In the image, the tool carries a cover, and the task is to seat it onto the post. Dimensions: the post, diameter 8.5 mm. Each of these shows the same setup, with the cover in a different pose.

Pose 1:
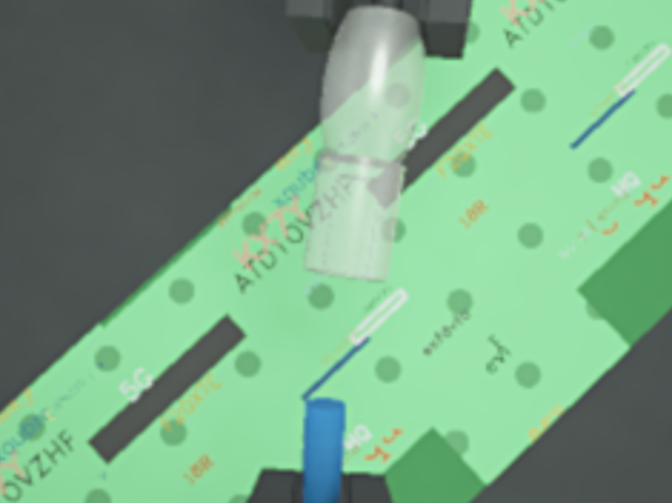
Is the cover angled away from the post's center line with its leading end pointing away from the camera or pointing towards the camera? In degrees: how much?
2.1 degrees towards

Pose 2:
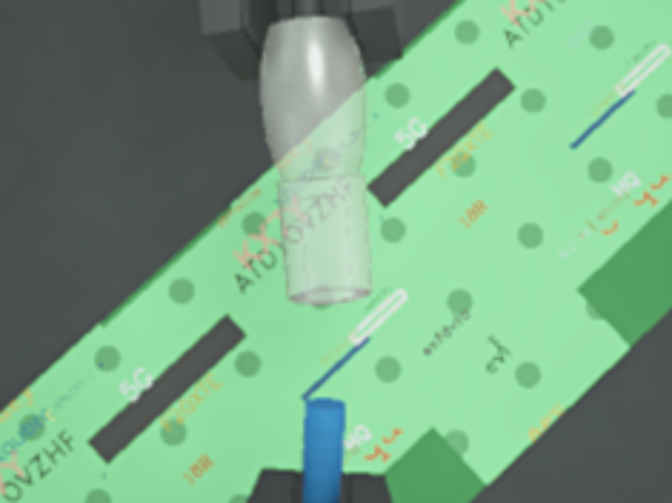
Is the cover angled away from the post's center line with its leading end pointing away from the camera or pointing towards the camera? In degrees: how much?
4.8 degrees away

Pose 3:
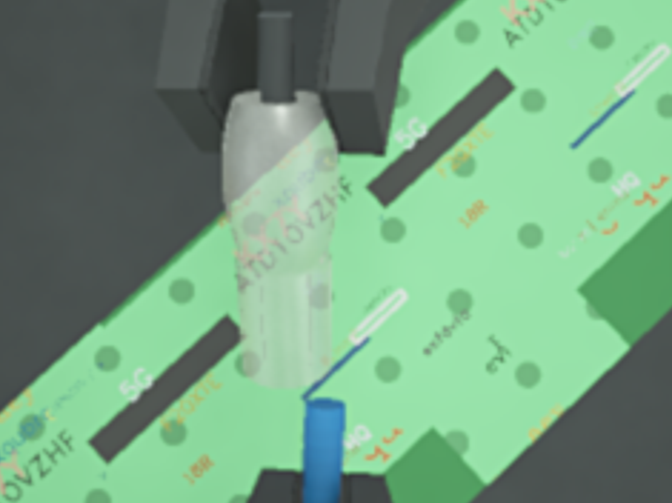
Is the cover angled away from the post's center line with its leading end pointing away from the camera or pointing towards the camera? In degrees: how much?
20.0 degrees away

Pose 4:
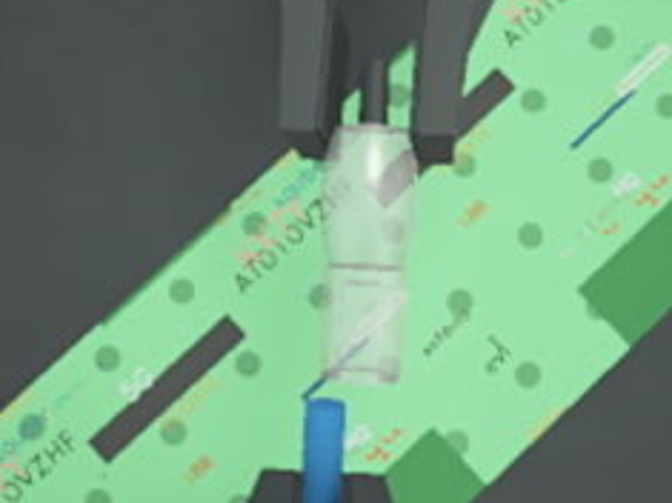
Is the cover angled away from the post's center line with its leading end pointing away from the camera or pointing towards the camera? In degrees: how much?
0.0 degrees

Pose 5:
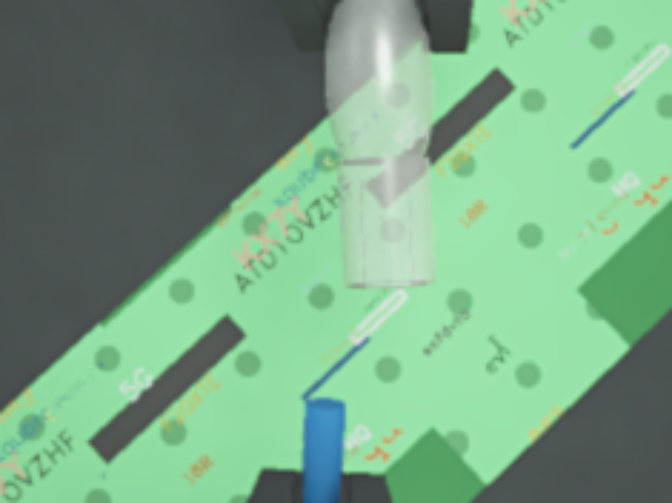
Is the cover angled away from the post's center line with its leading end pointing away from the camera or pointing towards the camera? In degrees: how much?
1.0 degrees towards

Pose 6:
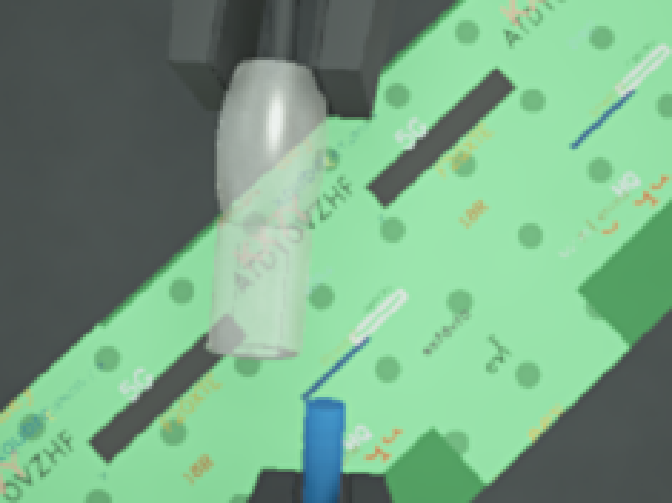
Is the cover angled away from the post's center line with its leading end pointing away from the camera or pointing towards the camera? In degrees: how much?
2.9 degrees towards

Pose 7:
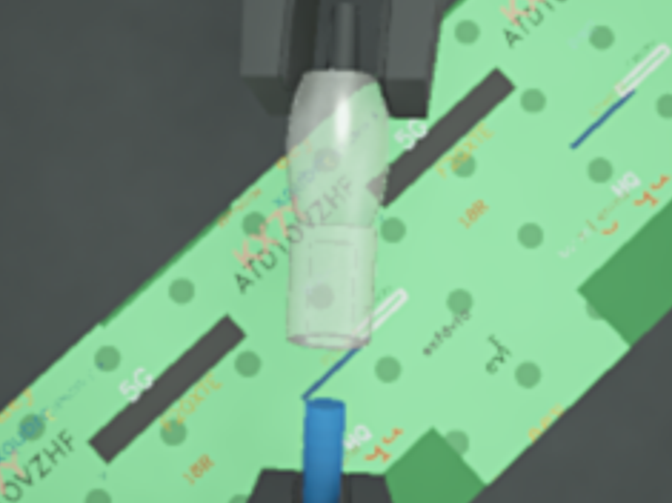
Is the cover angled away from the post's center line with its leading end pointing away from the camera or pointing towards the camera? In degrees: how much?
0.0 degrees

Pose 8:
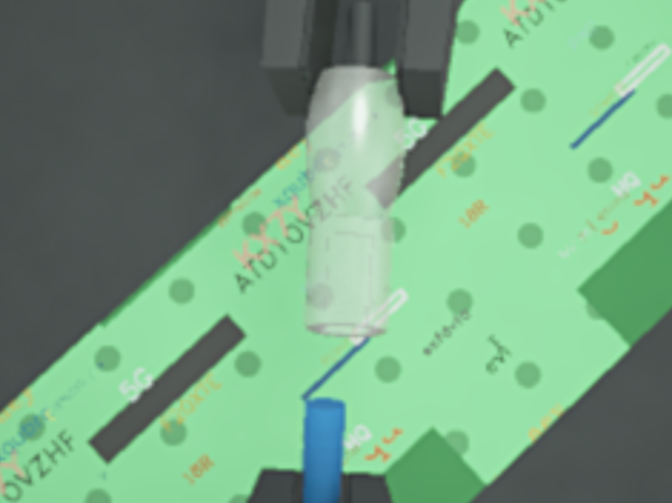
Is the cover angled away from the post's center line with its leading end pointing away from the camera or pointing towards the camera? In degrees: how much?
0.0 degrees
